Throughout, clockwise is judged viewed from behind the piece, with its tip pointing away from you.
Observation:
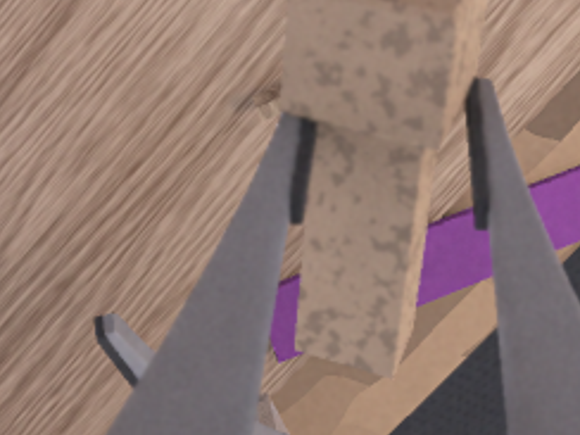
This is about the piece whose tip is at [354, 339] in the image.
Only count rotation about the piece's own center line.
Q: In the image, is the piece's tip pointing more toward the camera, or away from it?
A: away
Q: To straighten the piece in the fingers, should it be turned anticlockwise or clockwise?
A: anticlockwise
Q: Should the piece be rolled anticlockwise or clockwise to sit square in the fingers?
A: anticlockwise
